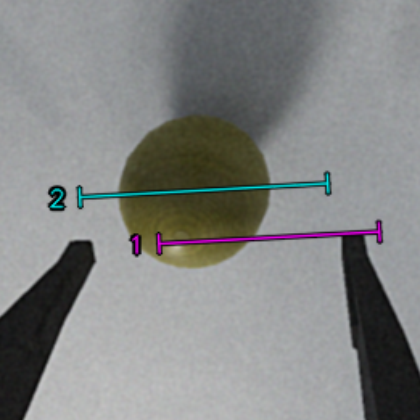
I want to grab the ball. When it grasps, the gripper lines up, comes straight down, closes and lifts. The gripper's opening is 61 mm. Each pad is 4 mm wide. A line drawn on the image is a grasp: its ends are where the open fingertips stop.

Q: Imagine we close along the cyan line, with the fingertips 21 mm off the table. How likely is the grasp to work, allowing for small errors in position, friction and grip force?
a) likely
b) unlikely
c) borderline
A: a
